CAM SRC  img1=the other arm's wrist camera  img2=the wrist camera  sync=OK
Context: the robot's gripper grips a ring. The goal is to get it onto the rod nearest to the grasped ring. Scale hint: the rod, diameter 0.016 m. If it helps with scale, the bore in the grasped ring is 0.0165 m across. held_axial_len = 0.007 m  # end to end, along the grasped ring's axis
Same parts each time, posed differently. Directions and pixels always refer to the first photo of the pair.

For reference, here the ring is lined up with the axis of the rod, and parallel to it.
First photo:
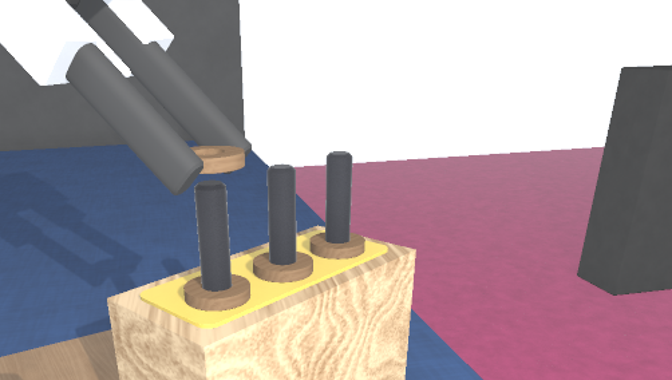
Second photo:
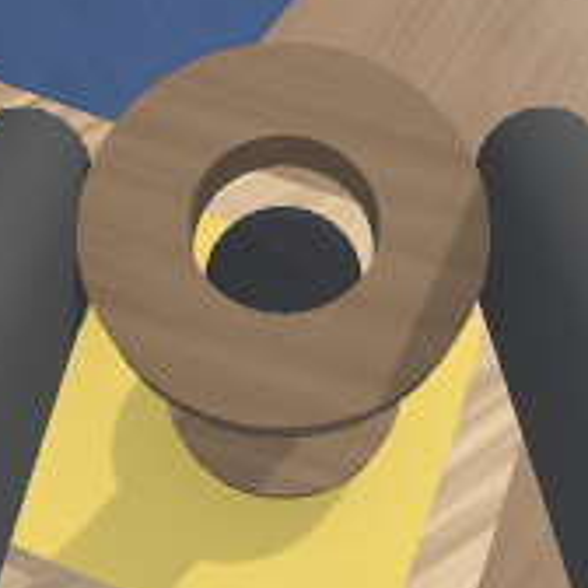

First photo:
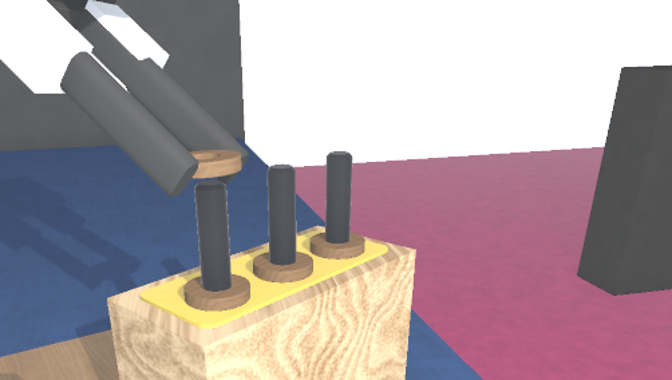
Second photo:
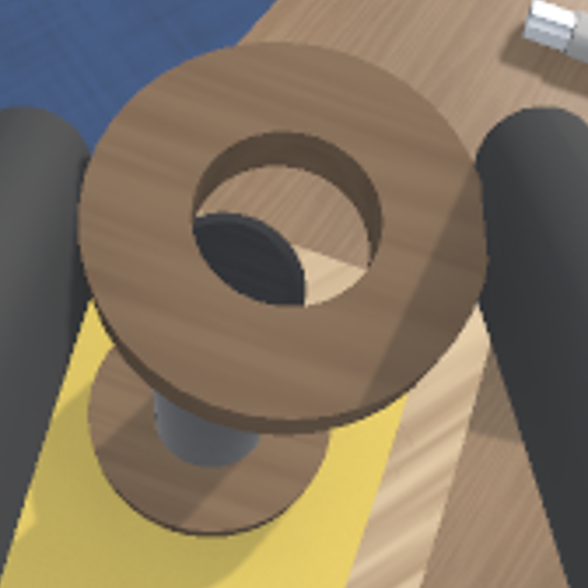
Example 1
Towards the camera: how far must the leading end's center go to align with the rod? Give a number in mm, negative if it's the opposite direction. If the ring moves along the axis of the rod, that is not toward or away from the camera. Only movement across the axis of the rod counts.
-4

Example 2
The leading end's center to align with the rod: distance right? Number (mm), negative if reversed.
2

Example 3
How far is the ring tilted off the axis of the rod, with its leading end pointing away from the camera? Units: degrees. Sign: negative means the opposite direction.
-1

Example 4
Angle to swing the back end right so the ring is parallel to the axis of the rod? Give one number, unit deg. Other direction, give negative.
2

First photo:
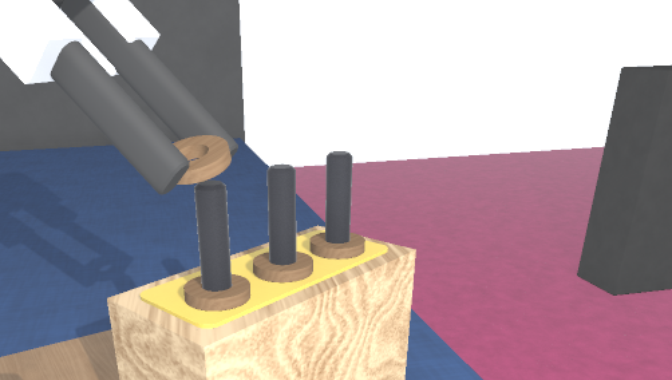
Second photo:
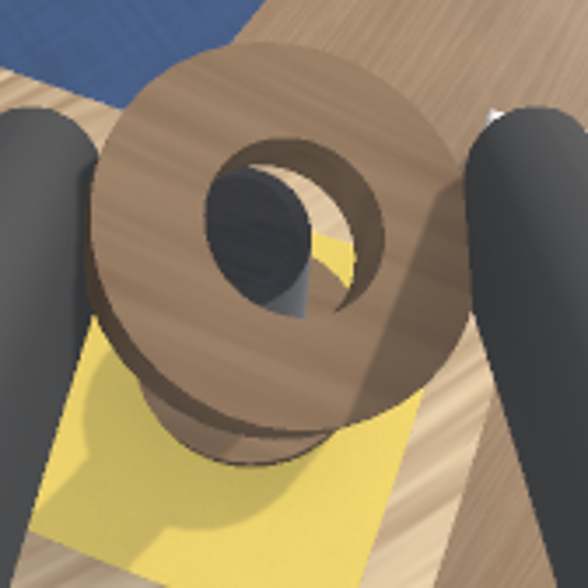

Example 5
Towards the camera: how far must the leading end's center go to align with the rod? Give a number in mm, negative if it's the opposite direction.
-1

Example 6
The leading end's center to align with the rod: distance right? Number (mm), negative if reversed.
6

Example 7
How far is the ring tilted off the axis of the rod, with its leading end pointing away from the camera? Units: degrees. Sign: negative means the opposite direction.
15

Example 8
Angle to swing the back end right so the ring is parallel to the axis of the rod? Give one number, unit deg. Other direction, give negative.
10

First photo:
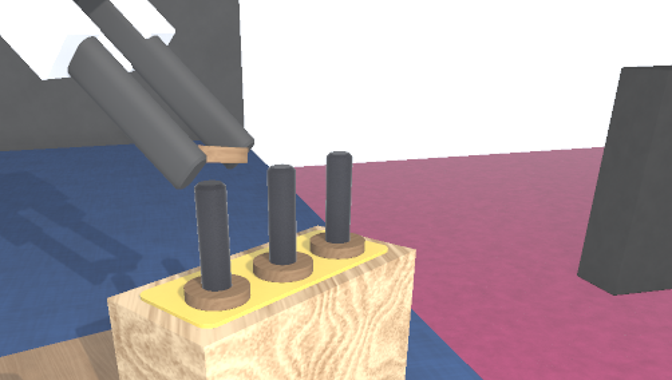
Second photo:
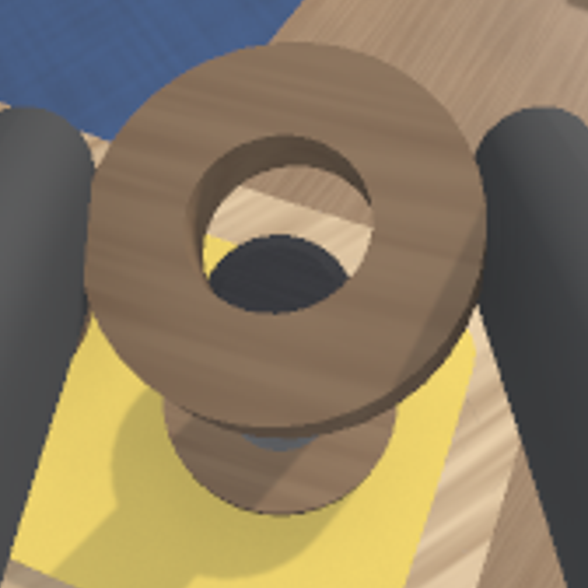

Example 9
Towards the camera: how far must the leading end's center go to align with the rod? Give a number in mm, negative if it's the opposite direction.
-2

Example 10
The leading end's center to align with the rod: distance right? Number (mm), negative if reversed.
-1

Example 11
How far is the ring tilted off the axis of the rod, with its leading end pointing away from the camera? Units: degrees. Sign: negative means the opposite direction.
-9

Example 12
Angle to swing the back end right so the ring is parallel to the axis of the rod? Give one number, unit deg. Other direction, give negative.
-5

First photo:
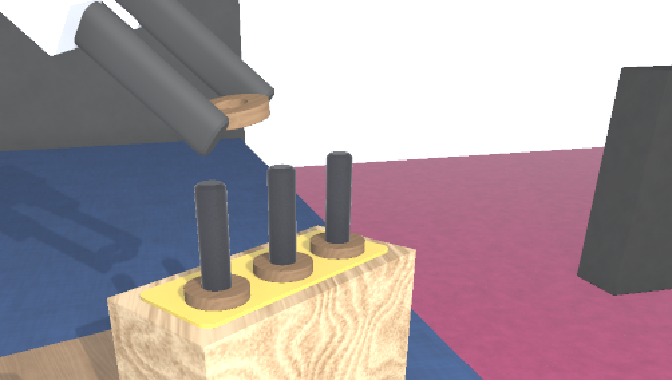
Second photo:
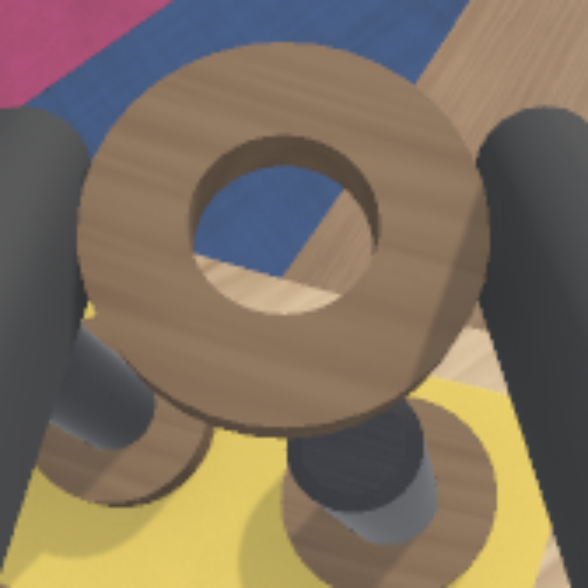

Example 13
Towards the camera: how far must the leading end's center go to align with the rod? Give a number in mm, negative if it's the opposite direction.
-4

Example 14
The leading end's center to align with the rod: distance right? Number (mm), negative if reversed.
-13

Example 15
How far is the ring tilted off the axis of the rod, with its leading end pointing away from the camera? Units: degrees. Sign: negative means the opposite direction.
7

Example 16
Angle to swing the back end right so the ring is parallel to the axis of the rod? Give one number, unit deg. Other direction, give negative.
7

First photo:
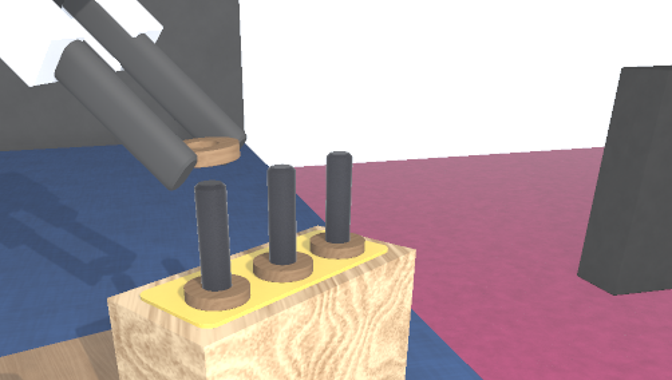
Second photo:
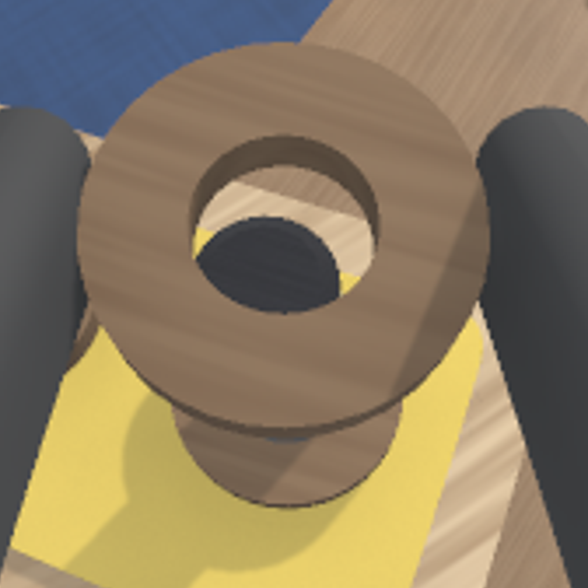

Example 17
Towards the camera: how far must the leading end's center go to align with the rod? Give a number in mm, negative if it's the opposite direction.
-2

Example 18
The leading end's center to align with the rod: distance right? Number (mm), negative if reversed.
2

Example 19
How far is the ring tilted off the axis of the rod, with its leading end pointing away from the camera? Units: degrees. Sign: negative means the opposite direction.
1

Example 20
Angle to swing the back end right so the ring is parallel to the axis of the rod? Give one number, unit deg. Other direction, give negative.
3
